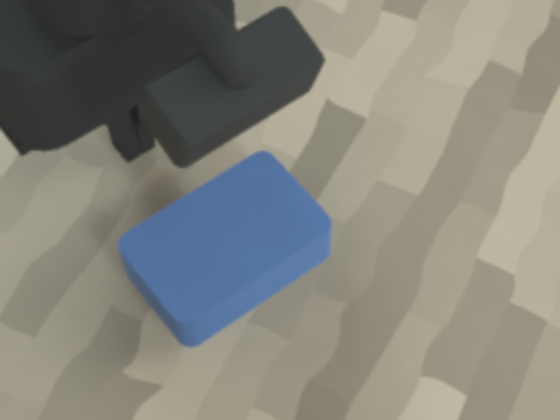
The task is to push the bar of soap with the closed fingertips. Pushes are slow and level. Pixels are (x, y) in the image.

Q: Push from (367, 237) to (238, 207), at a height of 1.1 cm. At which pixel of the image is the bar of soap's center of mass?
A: (227, 246)

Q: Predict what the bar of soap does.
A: It slides, and turns counterclockwise by about 35° (seen from above).
